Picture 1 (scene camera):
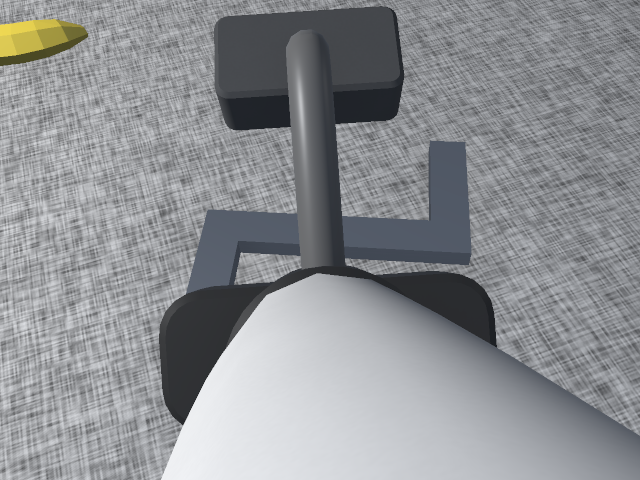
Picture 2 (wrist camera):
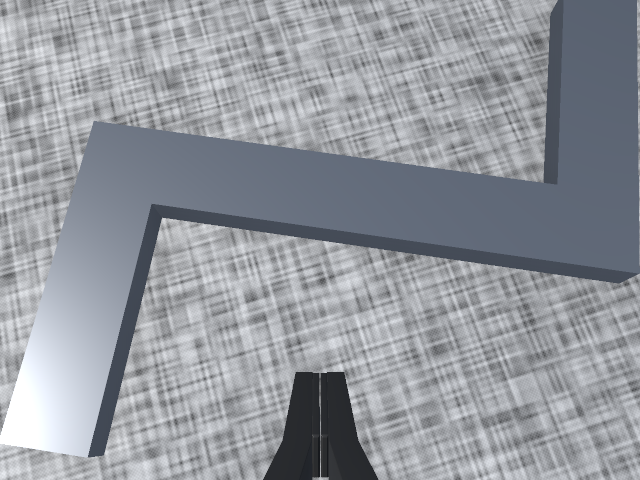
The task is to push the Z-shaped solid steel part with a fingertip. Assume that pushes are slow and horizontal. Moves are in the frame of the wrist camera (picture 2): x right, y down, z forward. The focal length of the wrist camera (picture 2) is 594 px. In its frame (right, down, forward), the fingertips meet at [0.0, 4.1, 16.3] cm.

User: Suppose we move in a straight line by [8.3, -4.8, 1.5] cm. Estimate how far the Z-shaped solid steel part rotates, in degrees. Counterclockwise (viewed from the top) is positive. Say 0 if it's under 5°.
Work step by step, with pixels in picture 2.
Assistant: The push goes from [319, 391] to [597, 218].
In picture 2, it goes mostly right.
The center of mass is at [354, 201].
The push's line passes below the center of mass.
Pushing right, below the center of mass, turns it counterclockwise.
Answer: 9

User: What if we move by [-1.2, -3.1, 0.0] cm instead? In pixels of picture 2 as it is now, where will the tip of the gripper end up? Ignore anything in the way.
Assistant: [277, 279]
